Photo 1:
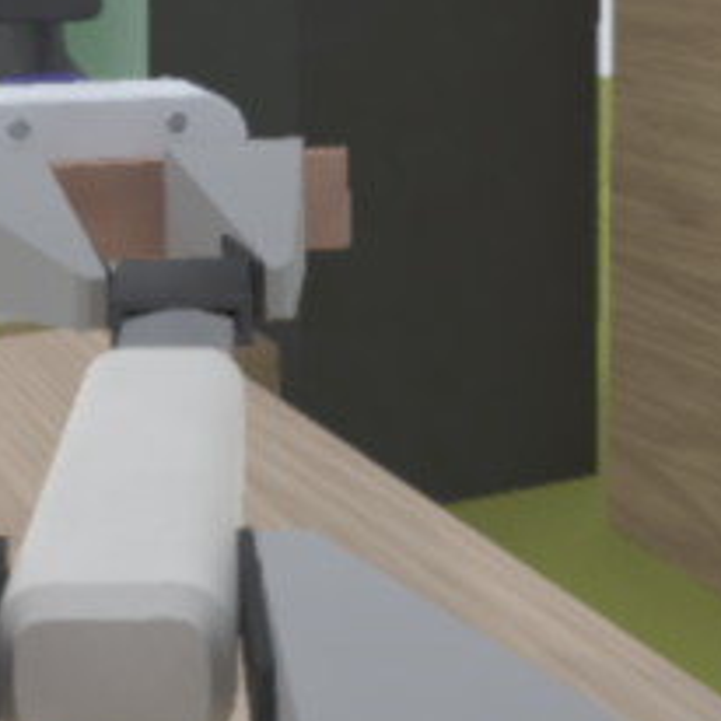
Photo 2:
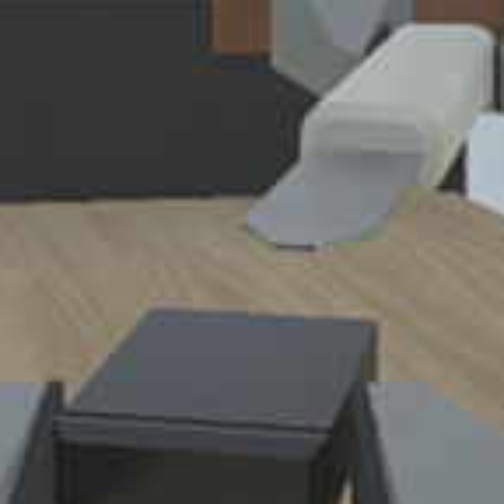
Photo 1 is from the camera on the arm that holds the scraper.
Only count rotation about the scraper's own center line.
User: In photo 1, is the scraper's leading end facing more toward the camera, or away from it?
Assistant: away
